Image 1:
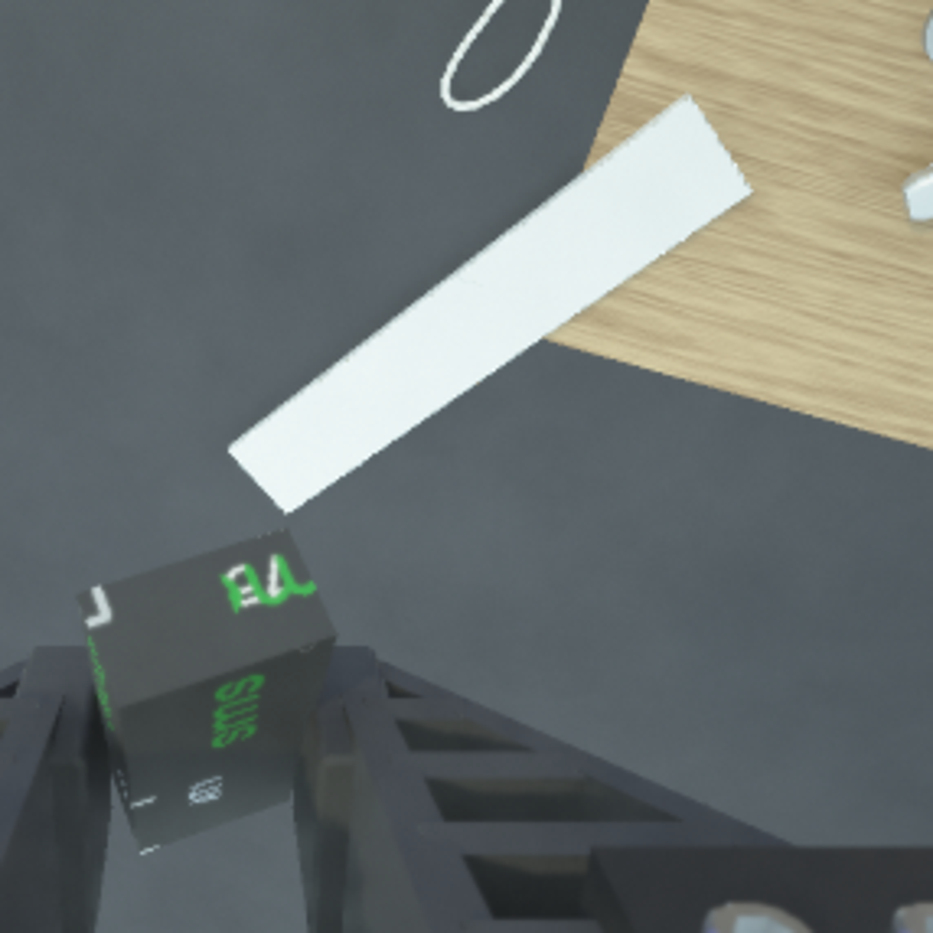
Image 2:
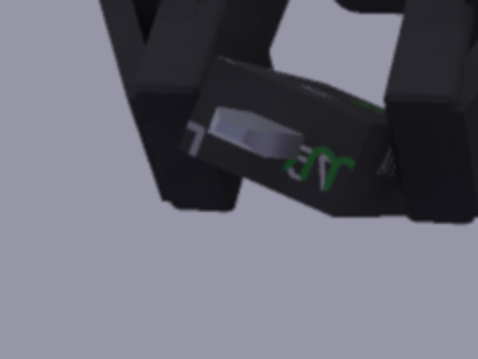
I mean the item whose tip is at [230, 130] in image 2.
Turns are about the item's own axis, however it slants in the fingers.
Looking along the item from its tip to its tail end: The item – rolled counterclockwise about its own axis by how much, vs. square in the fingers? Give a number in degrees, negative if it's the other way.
-20
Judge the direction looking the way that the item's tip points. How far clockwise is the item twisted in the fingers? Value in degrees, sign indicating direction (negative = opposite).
-20
